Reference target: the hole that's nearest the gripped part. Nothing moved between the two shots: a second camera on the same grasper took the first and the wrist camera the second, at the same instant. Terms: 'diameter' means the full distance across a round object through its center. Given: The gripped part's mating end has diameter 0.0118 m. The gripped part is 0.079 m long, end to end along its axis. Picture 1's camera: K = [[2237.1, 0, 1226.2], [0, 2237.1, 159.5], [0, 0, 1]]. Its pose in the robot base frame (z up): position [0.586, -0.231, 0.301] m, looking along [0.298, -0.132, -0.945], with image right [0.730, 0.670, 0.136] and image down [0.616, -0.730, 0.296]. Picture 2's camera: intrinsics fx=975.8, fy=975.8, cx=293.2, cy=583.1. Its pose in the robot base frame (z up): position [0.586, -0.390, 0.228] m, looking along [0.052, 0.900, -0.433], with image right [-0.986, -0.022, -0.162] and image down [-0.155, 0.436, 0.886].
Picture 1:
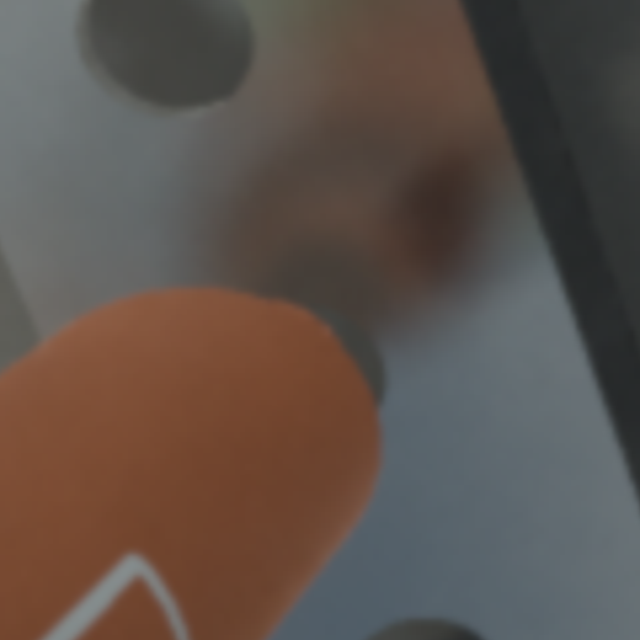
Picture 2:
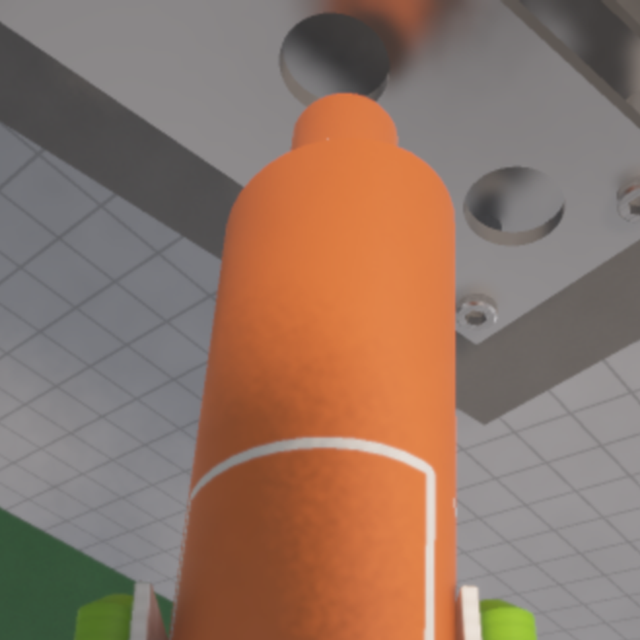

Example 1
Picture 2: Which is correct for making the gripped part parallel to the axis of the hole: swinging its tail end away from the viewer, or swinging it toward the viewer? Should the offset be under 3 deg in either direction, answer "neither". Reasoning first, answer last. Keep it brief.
If it were straight, the gripped part would be seen about 40° from end-on
It's seen about 39° from end-on
Its tail end leans 40 - 39 = 1° toward the viewer, so its tip points away from the viewer
=> neither
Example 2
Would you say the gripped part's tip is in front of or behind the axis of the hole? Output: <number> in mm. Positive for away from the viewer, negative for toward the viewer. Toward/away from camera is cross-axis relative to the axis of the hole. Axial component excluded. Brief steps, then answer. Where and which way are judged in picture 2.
Picture 2: tip at [344, 138], hole at [334, 67]
Picture 1: tip at [272, 371], hole at [303, 378]
Let g be the gap along the axis, d the offset away from picture 2's camera, and s the offset to the right in picture 2
s ≈ 2.8 mm
In picture 2 it looks 6.6 mm out along the axis: 0.6 g + 0.8 d - 0.02 s = 6.6
In picture 1 it looks 0.6 mm out along the axis: 0.44 g - 0.87 d - 0.21 s = 0.6
Solving: g = 7.7 mm, d = 2.5 mm
=> +2.5
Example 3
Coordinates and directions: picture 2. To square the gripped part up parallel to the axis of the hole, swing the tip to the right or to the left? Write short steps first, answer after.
Tip at [344, 138]
50 mm back along its center line: [318, 522]
If it were straight, that would be at [267, 521]
The difference has a component of 49.7 px to the right
At about 11.17 px/mm, that's 49.7 / 11.17 = 4.4 mm
Its tail end leans asin(4.4 / 50) = 5° that way, so its tip points to the left
=> Right
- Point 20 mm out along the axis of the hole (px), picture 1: [231, 487]
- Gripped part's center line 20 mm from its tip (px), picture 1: [167, 472]
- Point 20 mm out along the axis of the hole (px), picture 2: [306, 193]
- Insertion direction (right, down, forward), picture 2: [0.16, -0.89, 0.43]
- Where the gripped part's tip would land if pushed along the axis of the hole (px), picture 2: [354, 92]
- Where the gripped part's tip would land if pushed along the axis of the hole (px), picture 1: [298, 333]
